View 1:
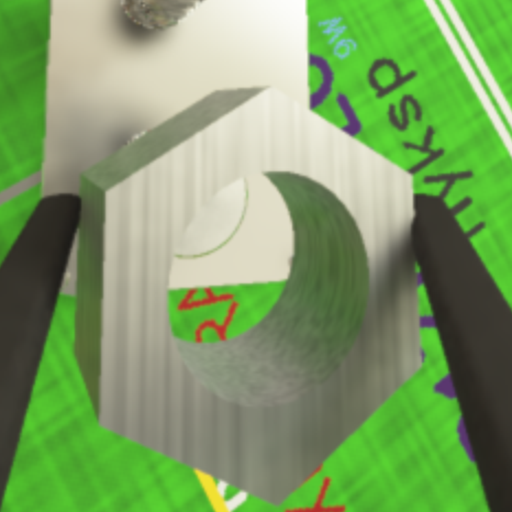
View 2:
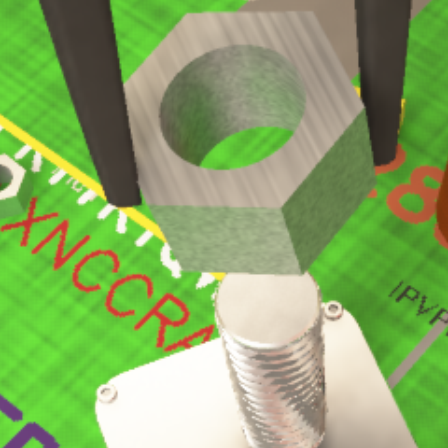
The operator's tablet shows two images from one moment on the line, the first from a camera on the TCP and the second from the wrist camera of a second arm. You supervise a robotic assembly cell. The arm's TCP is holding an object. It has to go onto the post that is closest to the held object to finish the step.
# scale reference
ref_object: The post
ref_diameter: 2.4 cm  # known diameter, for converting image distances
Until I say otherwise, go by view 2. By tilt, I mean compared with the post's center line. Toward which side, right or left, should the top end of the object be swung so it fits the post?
right
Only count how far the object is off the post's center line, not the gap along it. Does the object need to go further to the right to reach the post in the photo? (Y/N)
N
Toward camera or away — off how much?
3.6 mm away from the camera.
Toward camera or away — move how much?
3.6 mm toward the camera.
